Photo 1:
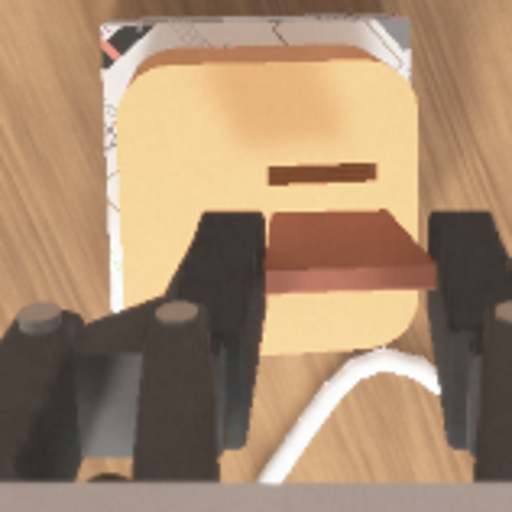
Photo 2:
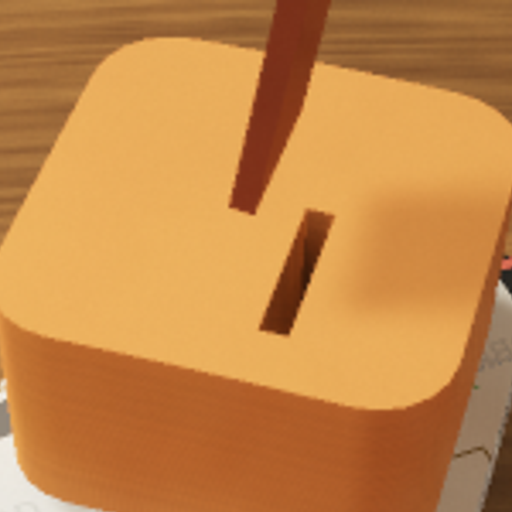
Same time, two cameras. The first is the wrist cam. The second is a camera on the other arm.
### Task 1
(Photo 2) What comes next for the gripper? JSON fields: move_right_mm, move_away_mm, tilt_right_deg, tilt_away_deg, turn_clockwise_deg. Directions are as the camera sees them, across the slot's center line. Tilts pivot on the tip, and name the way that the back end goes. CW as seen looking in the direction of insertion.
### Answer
{"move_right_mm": 4.4, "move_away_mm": -2.1, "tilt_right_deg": -9, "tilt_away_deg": -2, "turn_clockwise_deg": 0}
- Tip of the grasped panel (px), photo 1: [329, 219]
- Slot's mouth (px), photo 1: [323, 174]
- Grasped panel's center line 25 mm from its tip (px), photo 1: [335, 236]
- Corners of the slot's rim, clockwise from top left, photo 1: [267, 166], [377, 162], [378, 181], [267, 185]
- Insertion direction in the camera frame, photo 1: [-0.14, -0.14, 0.98]
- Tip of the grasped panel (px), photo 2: [266, 157]
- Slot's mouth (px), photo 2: [297, 270]
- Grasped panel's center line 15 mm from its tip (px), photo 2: [289, 63]
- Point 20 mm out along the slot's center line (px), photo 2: [303, 157]
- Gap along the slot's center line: 17.6 mm
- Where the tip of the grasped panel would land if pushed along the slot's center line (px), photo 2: [263, 257]
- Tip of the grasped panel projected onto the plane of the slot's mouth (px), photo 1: [318, 197]
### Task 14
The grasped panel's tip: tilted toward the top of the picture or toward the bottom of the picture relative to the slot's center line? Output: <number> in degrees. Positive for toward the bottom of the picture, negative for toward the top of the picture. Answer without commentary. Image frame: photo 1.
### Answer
8
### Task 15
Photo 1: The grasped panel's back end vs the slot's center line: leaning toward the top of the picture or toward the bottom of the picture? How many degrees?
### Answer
Up, 8°
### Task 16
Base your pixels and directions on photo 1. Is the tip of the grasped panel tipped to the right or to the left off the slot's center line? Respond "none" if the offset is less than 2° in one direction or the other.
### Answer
Right
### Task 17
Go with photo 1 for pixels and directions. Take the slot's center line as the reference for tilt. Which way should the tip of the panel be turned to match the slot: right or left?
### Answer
Left
